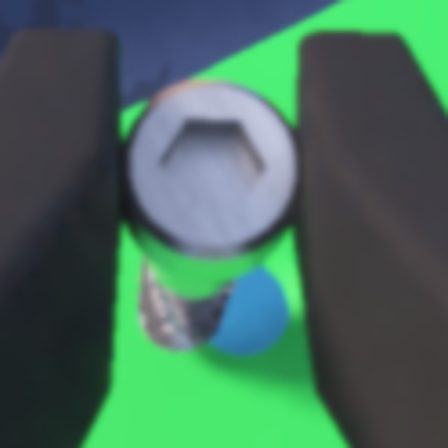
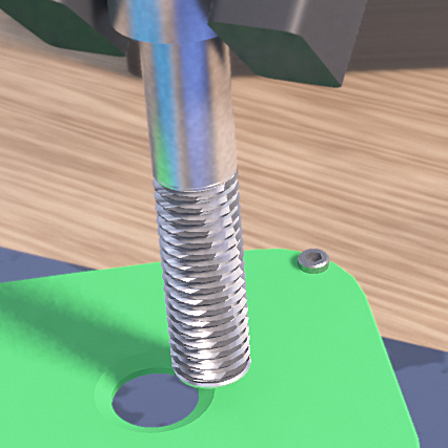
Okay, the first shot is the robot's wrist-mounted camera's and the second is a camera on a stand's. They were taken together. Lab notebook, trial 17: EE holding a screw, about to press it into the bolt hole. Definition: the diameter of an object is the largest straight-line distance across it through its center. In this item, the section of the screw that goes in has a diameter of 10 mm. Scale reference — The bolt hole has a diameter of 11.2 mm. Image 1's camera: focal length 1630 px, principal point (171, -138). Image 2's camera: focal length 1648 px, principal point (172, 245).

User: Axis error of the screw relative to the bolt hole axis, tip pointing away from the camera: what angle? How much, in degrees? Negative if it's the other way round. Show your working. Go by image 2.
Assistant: Tip at (211, 366)
30 mm back along its center line: (193, 155)
If it were straight, that would be at (198, 165)
The difference has a component of 10.7 px away from the camera
At about 5.0 px/mm, that's 10.7 / 5.0 = 2.1 mm
Its tail end leans asin(2.1 / 30) = 4° that way, so its tip points towards the camera
Answer: -4
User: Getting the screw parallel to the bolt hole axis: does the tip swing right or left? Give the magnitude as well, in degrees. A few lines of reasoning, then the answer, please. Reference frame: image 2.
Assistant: Tip at (211, 366)
30 mm back along its center line: (193, 155)
If it were straight, that would be at (198, 165)
The difference has a component of 3.7 px left
At about 8.89 px/mm, that's 3.7 / 8.89 = 0.4 mm
Its tail end leans asin(0.4 / 30) = 1° that way, so its tip points right
Answer: 1° left
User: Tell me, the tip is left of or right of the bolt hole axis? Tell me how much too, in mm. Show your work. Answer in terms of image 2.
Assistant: Tip at (211, 366), bolt hole at (154, 391)
Gap along the axis ≈ 4.5 mm
Pushed straight in, it lands at (213, 393)
Its miss has a component of 58.7 px right
Scale that way ≈ 8.0 px/mm
Offset = 58.7 / 8.0 = 7.3 mm
Answer: 7.3 mm right
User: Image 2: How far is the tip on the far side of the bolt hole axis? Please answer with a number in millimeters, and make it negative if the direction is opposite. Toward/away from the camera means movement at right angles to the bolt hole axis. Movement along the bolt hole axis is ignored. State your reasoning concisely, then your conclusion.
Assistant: Image 2: tip at (211, 366), bolt hole at (154, 391)
Image 1: tip at (179, 308), bolt hole at (241, 304)
Let g be the gap along the axis, d the offset away from image 2's camera, and s the offset to the right in image 2
s ≈ 7.3 mm
In image 2 it looks 2.4 mm out along the axis: 0.74 g + 0.67 d - 0.02 s = 2.4
In image 1 it looks -1.6 mm out along the axis: 0.27 g - 0.81 d - 0.53 s = -1.6
Solving: g = 4.6 mm, d = -1.3 mm
Answer: -1.3
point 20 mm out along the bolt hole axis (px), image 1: (249, 252)
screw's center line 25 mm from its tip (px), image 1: (192, 255)
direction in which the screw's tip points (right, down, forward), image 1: [-0.04, 0.45, 0.89]
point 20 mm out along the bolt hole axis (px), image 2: (142, 265)
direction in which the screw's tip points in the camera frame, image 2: [0.08, 0.83, 0.54]
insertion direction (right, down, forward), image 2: [0.06, 0.79, 0.60]
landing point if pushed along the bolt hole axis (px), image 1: (179, 319)
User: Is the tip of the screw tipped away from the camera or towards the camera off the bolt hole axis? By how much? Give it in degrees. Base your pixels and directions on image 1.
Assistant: 3° away
